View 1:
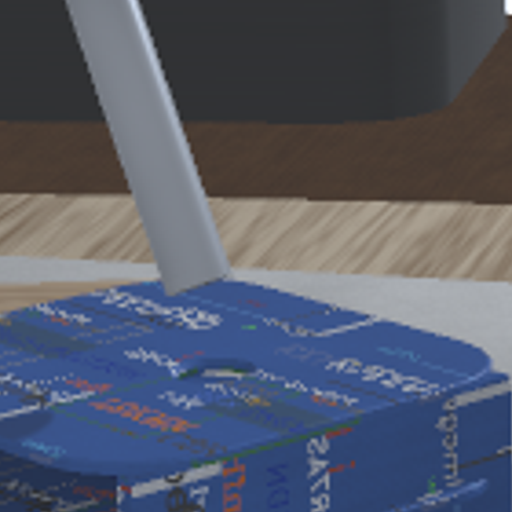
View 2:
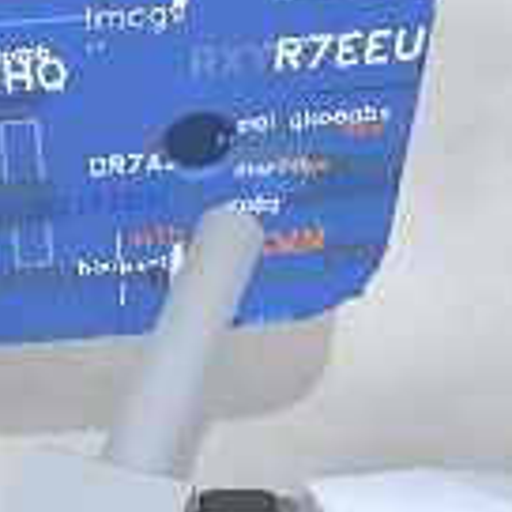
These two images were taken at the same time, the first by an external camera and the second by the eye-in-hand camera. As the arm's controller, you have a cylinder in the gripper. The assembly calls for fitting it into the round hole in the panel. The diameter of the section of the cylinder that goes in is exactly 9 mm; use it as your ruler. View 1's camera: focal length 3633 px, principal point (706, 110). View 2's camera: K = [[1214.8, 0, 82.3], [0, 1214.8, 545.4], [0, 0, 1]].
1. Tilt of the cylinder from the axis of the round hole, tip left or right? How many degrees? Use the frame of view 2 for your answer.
right, 23°
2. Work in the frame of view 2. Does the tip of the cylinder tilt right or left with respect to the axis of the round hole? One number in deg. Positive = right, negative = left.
23
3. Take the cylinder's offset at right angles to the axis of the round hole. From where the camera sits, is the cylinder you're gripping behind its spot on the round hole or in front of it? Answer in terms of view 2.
Behind
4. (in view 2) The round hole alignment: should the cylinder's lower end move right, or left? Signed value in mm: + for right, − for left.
-2.4
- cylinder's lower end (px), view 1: (200, 285)
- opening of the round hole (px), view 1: (212, 369)
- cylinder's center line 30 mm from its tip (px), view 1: (126, 71)
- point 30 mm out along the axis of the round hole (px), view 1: (203, 151)
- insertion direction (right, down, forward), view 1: [0.01, 0.98, 0.21]
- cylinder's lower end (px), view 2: (231, 230)
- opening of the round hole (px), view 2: (200, 146)
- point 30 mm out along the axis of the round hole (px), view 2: (224, 305)
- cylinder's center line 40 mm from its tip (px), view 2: (135, 468)
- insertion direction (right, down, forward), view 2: [-0.05, -0.84, 0.54]
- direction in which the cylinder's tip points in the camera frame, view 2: [0.34, -0.83, 0.44]
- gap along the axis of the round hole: 12.9 mm
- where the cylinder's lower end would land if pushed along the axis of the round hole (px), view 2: (220, 166)
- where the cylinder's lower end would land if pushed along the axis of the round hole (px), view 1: (203, 380)
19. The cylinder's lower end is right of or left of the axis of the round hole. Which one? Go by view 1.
left
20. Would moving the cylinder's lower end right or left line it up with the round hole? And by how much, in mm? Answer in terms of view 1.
right, 1.2 mm
